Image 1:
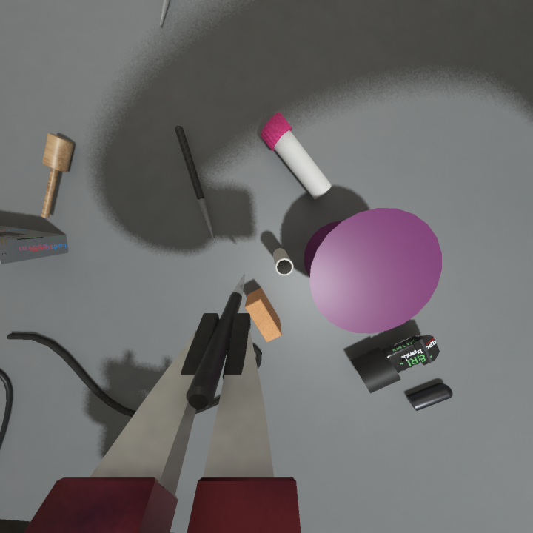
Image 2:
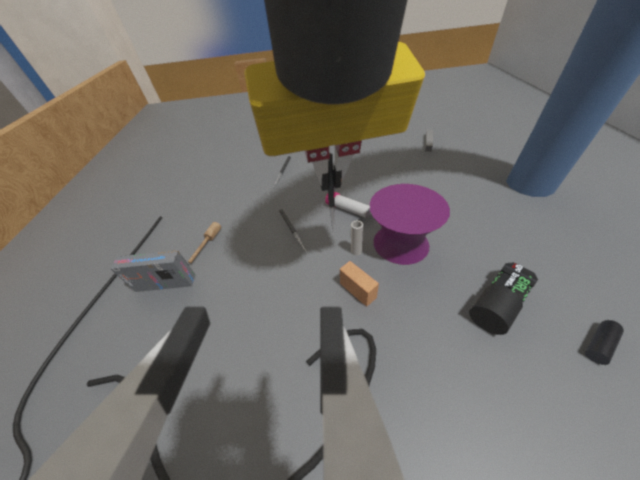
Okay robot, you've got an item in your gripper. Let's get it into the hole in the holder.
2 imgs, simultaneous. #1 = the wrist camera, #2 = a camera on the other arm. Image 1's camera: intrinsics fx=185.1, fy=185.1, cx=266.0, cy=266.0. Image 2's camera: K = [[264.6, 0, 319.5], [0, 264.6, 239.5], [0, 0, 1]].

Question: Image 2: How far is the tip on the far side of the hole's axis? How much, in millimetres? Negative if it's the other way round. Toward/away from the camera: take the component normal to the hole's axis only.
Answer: -12.9

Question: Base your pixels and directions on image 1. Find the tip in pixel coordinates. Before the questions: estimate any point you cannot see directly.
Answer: (244,275)

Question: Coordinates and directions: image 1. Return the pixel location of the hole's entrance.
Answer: (284,267)

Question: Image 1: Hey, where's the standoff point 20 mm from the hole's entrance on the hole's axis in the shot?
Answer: (287,275)

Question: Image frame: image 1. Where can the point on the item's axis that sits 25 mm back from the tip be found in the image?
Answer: (239,288)

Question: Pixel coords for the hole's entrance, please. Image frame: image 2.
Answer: (357,224)

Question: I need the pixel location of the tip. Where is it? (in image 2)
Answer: (333,232)

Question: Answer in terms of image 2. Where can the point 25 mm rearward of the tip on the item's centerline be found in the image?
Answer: (332,215)

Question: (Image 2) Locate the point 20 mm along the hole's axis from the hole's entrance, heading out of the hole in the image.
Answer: (357,210)

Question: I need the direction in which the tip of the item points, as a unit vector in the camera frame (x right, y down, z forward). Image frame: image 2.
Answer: [0.08, 0.68, 0.73]

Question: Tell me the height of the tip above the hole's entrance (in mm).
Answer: 1.0

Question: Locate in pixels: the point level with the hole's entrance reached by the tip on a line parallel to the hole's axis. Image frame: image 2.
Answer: (333,233)

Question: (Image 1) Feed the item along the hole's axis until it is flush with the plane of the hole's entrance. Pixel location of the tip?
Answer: (244,274)
